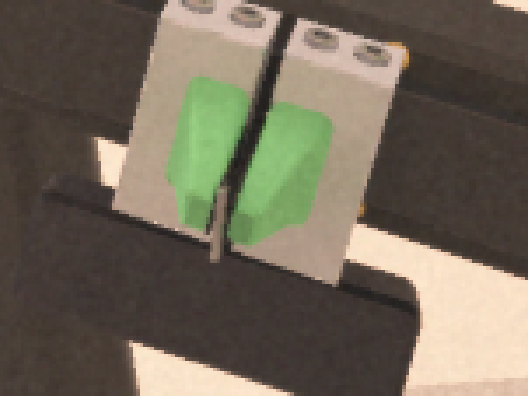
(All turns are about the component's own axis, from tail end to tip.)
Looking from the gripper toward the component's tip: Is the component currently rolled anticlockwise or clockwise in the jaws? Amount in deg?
clockwise, 9.5°
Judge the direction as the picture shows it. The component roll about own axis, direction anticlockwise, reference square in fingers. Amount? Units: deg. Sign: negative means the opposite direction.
9.5
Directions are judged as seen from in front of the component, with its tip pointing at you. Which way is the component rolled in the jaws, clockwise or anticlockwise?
anticlockwise
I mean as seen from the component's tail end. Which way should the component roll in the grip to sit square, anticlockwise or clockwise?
anticlockwise
